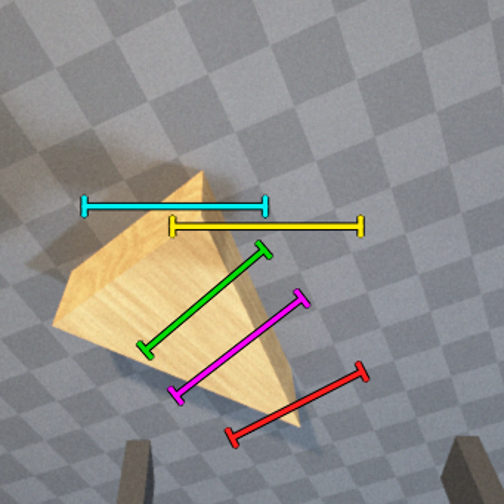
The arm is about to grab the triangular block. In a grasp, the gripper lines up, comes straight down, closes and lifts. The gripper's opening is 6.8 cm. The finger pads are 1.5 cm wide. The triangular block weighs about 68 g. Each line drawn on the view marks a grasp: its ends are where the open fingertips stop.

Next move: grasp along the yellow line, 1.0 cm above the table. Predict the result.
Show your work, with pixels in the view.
Open fingertips: (172, 226) and (360, 226)
Way in: a finger hits the triangular block at (167, 279).
Answer: A finger hits the triangular block on the way in.
